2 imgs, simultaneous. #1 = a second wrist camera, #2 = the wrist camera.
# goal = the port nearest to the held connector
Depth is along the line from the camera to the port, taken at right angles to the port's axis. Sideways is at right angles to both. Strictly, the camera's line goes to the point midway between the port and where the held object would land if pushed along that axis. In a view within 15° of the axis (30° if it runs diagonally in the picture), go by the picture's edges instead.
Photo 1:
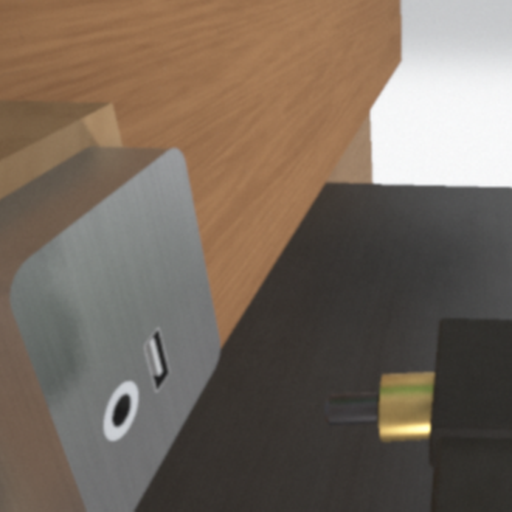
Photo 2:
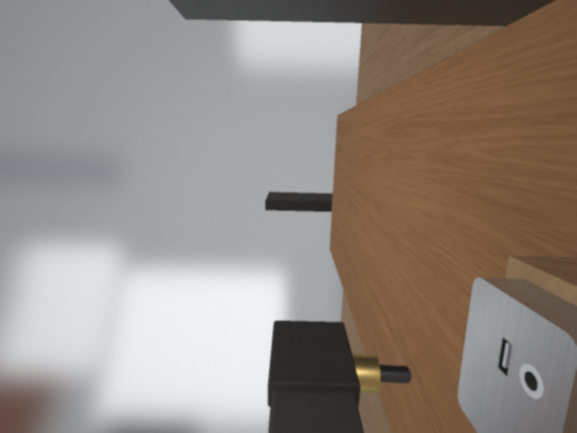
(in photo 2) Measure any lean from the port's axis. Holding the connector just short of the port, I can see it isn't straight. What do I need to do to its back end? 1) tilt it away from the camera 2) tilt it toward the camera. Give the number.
2
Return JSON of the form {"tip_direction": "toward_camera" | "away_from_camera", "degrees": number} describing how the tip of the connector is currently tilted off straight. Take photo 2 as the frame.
{"tip_direction": "toward_camera", "degrees": 4}
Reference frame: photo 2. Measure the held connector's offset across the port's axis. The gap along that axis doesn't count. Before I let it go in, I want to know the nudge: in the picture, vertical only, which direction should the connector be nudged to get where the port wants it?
Down
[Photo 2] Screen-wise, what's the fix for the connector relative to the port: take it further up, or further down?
Take it further down on the screen.
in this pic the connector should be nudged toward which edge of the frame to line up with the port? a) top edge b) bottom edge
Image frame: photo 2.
b
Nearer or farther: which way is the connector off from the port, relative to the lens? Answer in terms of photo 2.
Farther
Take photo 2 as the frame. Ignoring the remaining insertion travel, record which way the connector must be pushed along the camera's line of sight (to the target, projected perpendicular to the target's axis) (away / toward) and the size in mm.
Toward, 1.0 mm
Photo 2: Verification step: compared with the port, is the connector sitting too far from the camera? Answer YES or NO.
YES
